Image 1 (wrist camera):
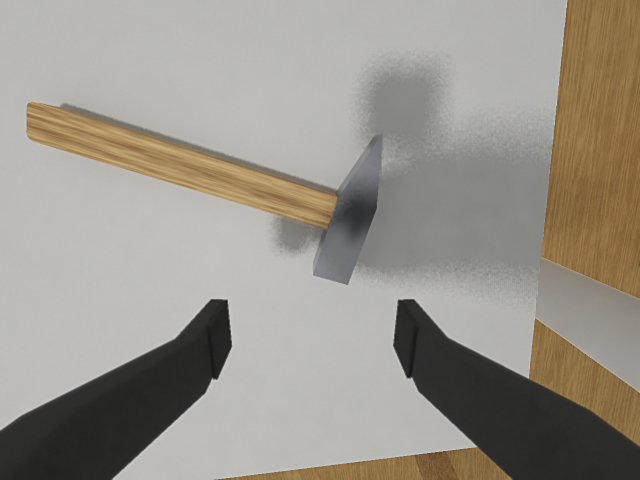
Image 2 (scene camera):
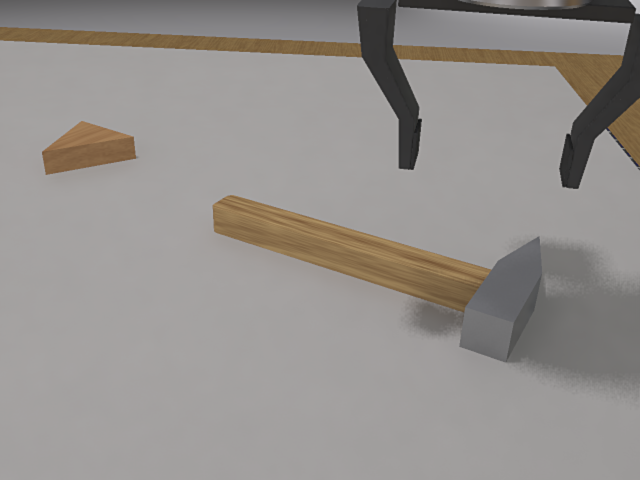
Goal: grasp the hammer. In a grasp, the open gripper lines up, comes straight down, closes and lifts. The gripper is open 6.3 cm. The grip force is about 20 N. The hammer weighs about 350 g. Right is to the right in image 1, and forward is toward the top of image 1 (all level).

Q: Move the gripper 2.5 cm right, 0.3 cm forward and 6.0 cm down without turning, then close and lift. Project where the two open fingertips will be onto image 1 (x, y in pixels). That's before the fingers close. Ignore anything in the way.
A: (303, 259) and (408, 259)

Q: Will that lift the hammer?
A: No.
